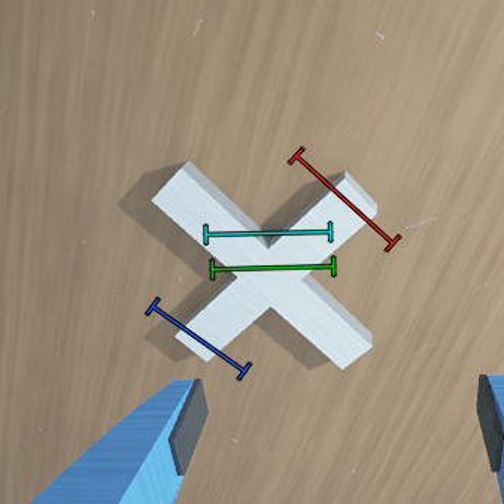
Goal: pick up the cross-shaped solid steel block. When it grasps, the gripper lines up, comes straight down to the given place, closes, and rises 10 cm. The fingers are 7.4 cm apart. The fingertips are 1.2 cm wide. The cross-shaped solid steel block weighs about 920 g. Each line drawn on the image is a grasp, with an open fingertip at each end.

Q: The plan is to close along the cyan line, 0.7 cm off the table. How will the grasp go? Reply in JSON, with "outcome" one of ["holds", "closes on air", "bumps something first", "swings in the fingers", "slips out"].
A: {"outcome": "bumps something first"}
